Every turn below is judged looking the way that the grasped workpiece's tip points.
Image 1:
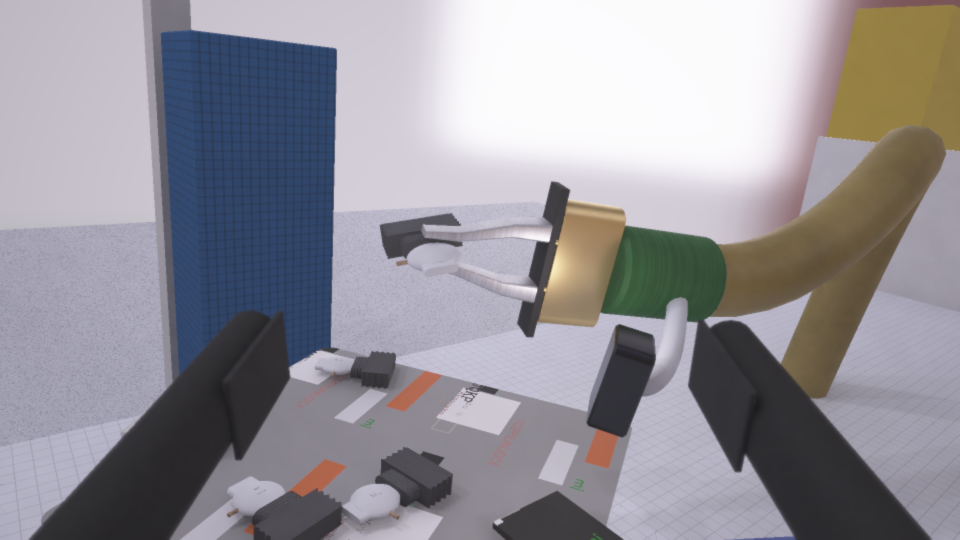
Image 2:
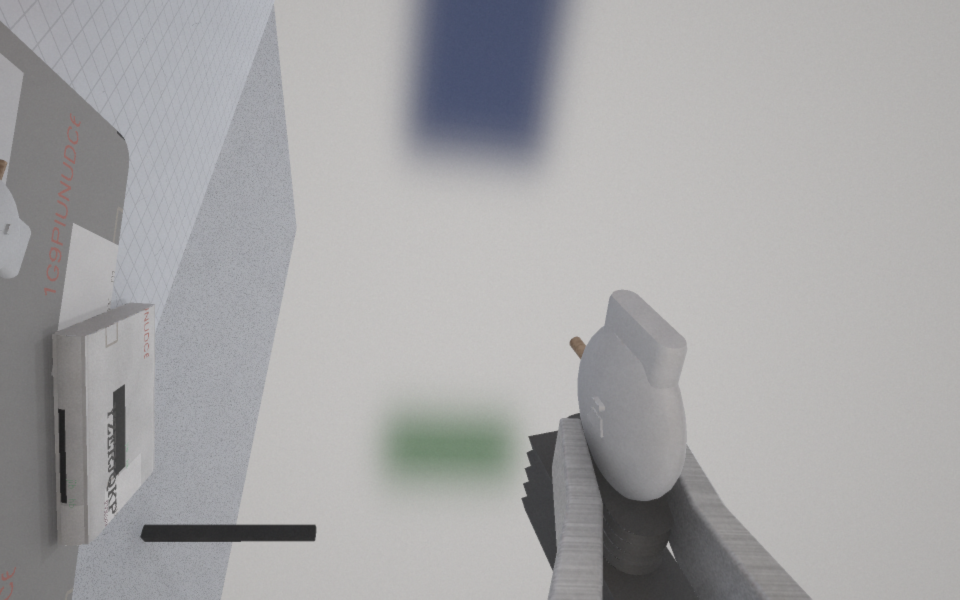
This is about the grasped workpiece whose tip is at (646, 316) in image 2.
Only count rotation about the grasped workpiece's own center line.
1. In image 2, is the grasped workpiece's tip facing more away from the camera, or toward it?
toward
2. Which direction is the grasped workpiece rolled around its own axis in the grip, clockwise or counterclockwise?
clockwise
